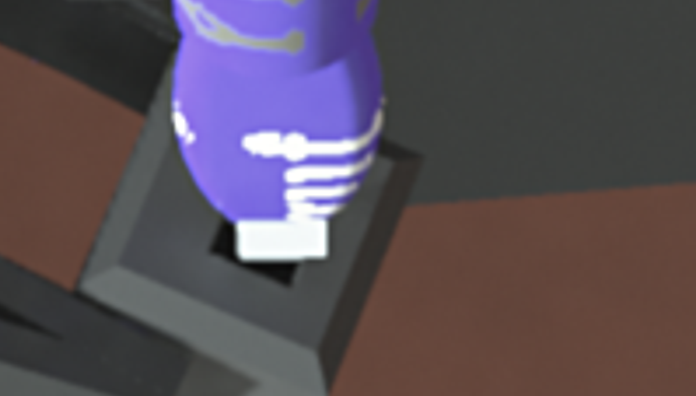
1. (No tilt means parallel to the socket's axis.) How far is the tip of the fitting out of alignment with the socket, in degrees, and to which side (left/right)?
10.2 degrees, right
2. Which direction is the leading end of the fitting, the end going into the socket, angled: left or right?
right
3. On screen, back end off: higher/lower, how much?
Higher, 4.2°
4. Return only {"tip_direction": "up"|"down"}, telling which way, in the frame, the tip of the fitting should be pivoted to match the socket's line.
{"tip_direction": "up"}
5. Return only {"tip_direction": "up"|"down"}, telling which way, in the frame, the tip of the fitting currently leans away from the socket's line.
{"tip_direction": "down"}
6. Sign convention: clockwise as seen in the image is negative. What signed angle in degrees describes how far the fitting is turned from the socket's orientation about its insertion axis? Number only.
22.7
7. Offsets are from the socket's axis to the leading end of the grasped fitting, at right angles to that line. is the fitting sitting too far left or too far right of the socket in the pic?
too far right
